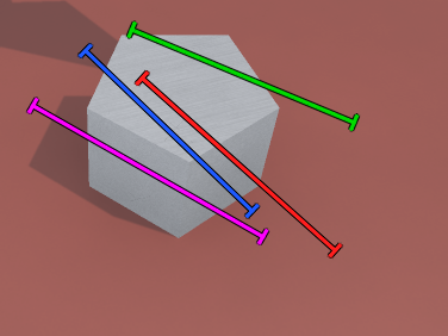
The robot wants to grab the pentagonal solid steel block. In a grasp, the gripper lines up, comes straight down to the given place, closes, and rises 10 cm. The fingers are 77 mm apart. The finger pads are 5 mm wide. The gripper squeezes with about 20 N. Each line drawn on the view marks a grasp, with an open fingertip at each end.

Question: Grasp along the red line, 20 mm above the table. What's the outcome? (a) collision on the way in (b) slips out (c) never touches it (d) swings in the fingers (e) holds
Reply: a
